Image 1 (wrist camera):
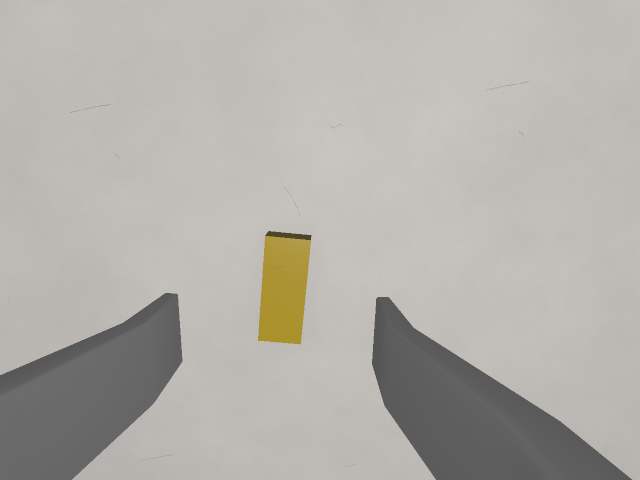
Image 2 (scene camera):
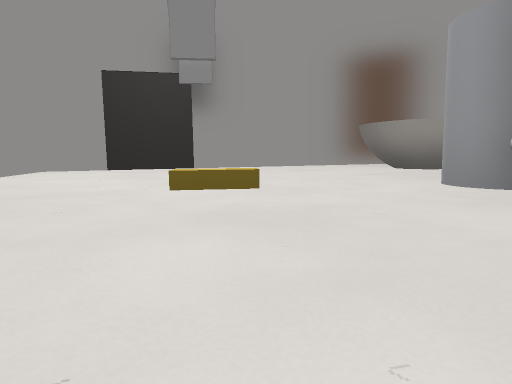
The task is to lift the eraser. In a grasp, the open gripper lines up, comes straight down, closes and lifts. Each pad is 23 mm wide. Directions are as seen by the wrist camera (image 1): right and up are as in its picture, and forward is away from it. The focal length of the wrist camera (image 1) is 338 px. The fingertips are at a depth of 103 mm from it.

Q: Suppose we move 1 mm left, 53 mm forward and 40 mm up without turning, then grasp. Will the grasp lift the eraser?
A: No
